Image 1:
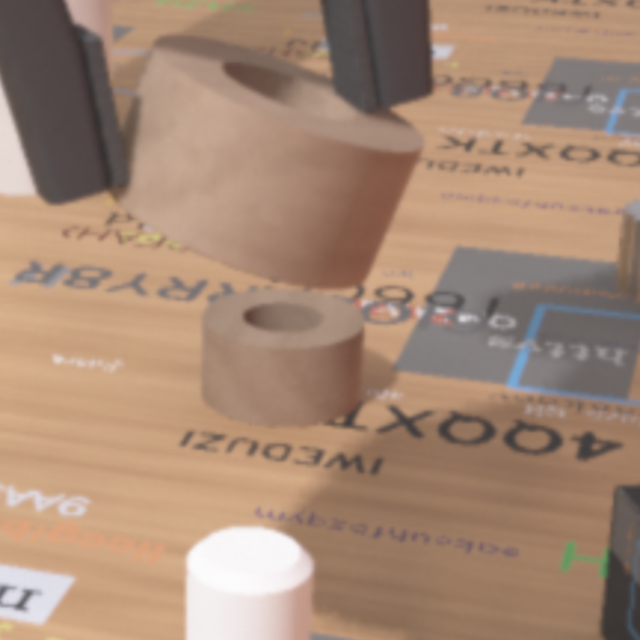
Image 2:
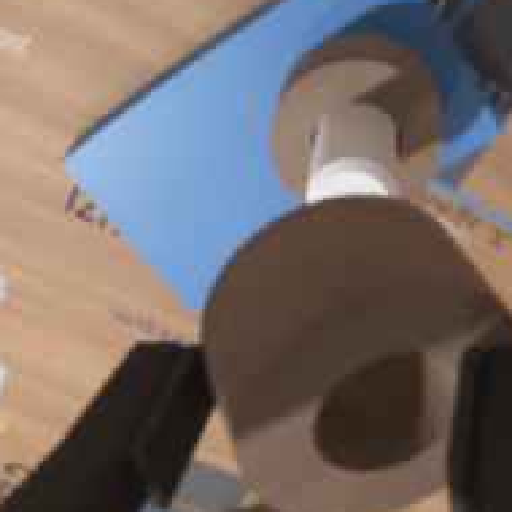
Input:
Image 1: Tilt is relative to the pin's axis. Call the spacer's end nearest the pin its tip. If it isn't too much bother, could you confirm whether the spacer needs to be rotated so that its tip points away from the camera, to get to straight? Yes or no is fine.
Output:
Yes
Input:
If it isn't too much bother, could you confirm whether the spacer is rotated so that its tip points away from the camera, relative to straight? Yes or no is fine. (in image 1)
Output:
No
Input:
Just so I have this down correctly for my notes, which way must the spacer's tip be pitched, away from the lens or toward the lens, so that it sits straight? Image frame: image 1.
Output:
Away
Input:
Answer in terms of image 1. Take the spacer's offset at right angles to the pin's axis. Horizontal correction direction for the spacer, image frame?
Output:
right
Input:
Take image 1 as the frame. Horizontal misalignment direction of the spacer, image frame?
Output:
left
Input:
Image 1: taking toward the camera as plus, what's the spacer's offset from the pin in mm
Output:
-7.0 mm
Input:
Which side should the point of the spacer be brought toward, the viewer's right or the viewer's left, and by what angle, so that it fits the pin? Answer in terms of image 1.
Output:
The viewer's right, 19°
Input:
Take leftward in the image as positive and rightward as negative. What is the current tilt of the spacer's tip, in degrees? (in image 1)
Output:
19°
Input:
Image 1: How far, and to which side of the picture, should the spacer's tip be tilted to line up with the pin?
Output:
19° to the right
